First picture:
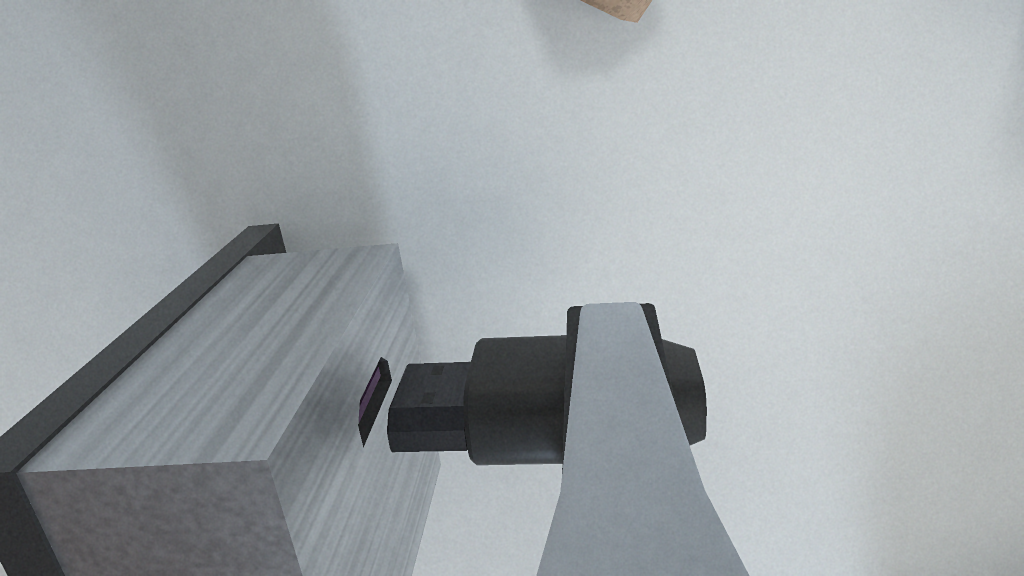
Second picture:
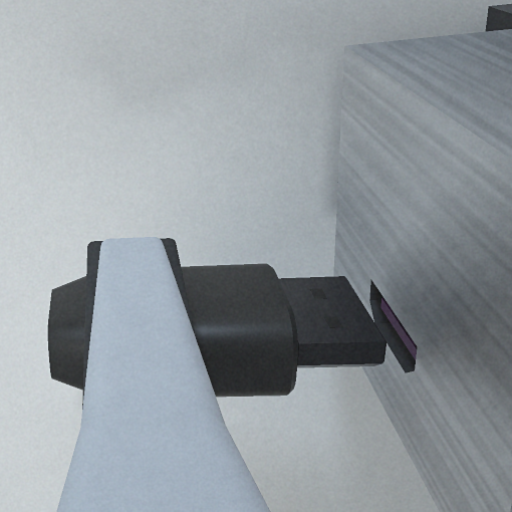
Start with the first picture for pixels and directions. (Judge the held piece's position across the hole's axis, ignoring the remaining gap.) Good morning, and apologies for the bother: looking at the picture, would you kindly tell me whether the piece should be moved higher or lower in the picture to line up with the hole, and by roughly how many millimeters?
Higher, by 0.9 mm

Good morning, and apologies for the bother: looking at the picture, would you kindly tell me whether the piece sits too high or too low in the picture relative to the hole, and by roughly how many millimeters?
Too low, by 0.9 mm

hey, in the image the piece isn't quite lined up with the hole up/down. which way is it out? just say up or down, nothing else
down

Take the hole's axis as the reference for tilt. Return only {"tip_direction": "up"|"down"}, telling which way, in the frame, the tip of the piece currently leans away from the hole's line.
{"tip_direction": "up"}
